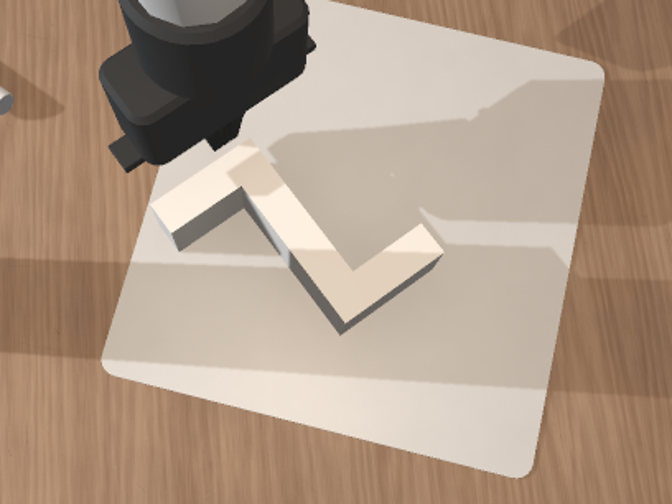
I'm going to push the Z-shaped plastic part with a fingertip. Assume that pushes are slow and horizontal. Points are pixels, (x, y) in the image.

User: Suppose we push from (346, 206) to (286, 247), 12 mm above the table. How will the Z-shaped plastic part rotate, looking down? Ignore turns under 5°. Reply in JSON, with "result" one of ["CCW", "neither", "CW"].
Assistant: {"result": "neither"}
